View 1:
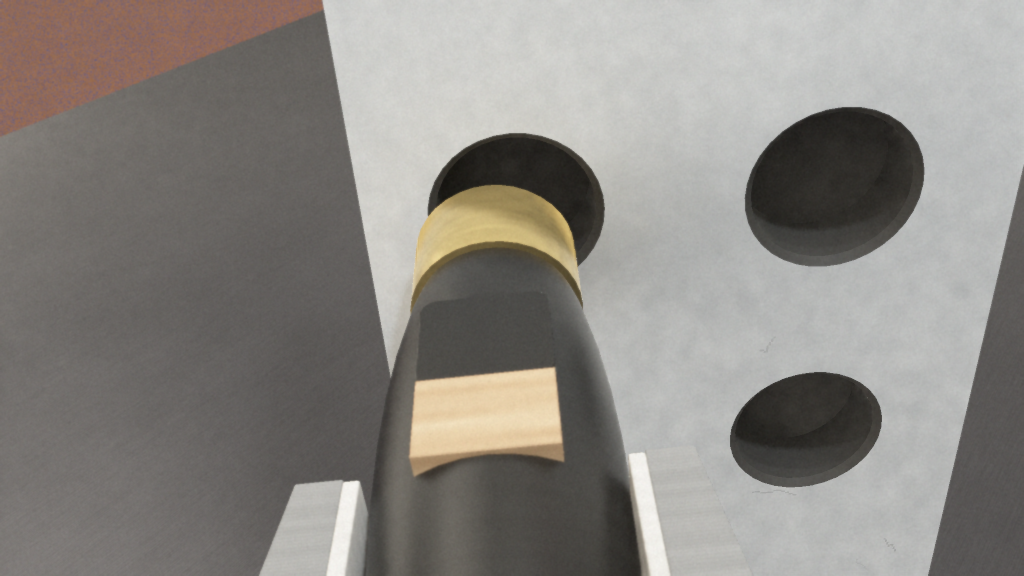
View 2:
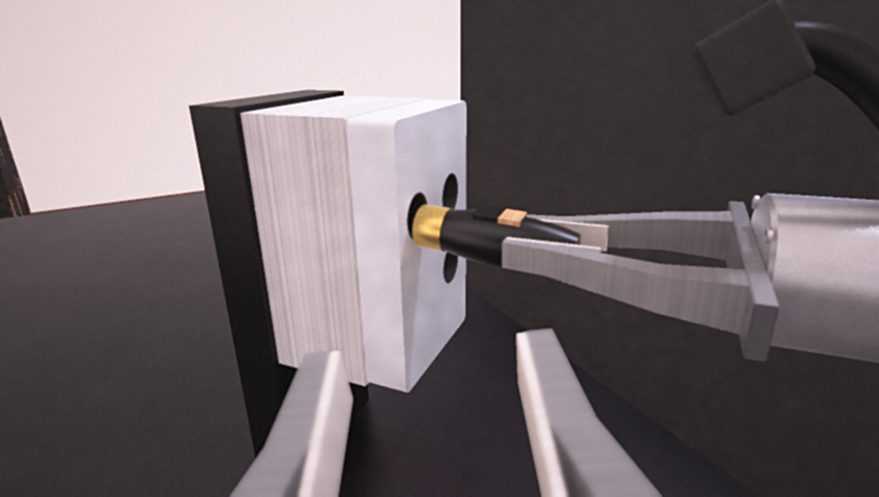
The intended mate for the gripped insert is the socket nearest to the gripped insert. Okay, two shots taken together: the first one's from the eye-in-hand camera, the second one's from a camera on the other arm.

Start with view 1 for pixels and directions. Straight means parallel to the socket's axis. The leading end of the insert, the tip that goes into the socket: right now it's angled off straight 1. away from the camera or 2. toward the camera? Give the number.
2

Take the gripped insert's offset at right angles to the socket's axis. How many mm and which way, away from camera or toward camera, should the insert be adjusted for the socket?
3.2 mm toward the camera.

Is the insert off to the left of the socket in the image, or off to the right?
It's off to the left.

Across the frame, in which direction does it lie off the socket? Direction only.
left
